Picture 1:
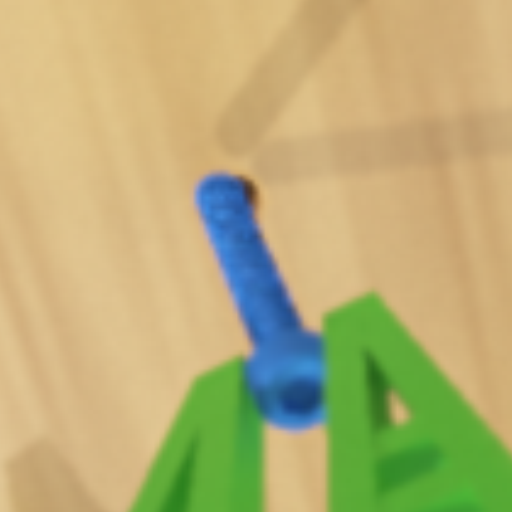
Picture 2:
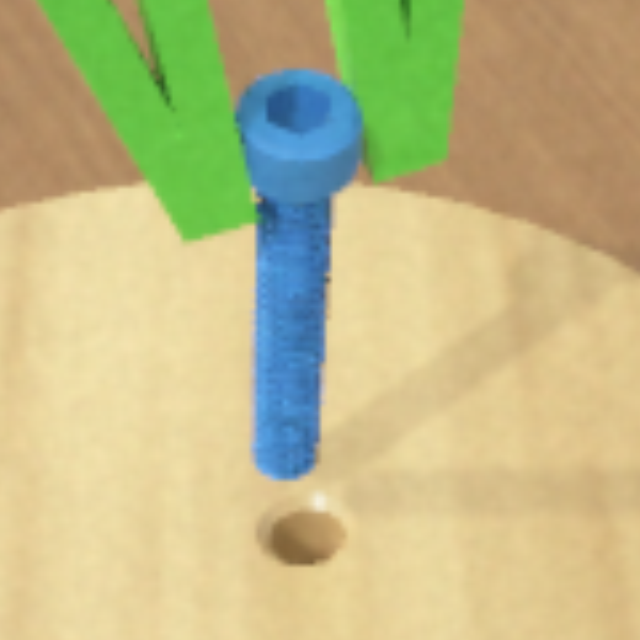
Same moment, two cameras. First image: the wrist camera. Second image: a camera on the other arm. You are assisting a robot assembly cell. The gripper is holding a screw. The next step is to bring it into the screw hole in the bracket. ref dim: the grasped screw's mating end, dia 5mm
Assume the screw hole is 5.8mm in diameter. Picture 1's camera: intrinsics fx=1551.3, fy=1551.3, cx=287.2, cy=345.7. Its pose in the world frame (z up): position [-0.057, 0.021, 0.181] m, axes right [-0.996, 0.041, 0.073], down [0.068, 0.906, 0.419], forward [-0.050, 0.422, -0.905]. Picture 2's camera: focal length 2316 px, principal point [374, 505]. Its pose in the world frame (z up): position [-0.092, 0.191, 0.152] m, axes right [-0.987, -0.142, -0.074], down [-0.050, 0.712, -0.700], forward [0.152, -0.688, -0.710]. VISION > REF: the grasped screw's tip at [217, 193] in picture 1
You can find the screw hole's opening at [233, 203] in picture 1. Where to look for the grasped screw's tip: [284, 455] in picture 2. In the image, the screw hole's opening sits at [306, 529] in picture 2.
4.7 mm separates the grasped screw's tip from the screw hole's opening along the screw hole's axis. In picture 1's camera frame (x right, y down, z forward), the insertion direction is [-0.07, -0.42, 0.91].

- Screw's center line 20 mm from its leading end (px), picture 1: [260, 294]
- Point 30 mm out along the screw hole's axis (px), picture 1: [248, 320]
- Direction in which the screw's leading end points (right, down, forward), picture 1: [-0.23, -0.54, 0.81]
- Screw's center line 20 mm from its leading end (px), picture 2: [292, 280]
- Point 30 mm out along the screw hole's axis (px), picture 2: [262, 209]
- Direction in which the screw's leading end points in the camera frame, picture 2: [-0.06, 0.57, 0.82]
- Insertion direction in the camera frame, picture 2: [0.07, 0.70, 0.71]
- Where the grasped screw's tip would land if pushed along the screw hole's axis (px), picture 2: [291, 500]
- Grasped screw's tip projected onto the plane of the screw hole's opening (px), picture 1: [216, 178]

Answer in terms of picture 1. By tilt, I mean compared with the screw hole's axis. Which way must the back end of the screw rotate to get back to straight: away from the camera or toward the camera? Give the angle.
Toward the camera, 9°

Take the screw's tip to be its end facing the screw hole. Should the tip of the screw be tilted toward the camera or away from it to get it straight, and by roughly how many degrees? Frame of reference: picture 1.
Away from the camera, 9°

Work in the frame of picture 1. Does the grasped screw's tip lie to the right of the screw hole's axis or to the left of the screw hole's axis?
Left

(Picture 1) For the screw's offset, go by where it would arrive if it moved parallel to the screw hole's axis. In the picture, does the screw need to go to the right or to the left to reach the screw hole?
It needs to go to the right.

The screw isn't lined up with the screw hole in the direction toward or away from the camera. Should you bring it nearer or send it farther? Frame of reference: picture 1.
Farther

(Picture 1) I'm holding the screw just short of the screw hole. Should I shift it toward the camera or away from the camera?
I should shift it away from the camera.

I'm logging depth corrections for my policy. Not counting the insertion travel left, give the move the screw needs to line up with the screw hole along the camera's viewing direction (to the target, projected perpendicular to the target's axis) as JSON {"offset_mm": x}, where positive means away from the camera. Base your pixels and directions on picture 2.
{"offset_mm": -3.2}

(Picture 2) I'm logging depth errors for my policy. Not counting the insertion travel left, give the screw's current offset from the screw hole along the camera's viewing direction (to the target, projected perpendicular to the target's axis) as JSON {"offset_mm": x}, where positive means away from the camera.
{"offset_mm": 3.2}
